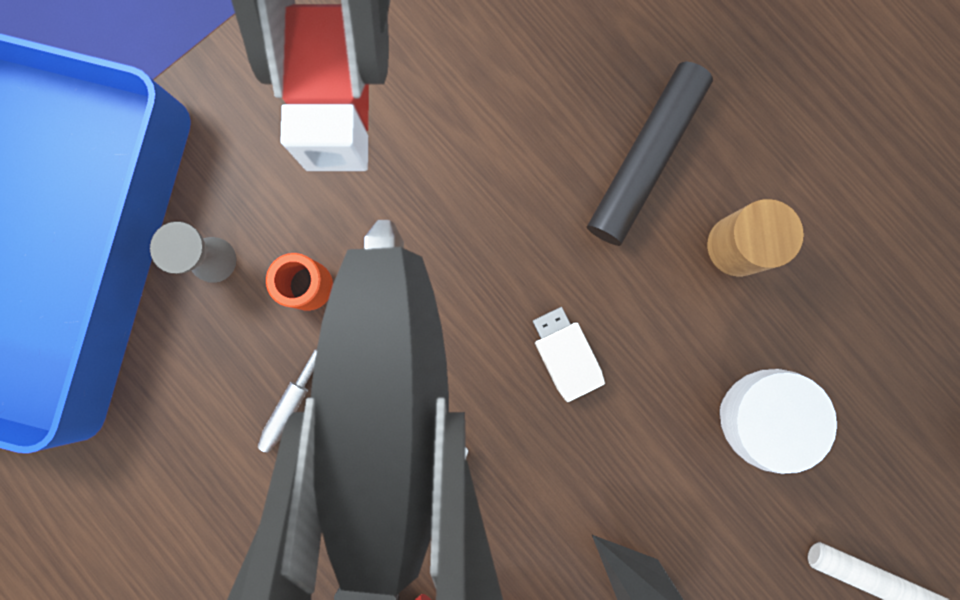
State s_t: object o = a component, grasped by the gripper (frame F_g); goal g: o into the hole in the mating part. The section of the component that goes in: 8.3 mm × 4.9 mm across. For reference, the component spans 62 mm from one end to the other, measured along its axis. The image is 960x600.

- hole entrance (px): [327, 159]
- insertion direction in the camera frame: [0.00, -1.00, 0.10]

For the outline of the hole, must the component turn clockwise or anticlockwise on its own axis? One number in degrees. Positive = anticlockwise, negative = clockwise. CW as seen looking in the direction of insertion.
-15
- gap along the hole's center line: 9.3 mm
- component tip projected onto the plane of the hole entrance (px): [387, 170]

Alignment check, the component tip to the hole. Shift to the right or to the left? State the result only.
left

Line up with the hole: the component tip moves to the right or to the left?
left
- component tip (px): [386, 221]

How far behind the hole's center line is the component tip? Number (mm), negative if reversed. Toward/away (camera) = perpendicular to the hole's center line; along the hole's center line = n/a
4.6

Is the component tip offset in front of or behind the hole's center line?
behind
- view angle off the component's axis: 78°

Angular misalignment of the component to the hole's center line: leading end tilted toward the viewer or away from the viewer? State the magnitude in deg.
0°
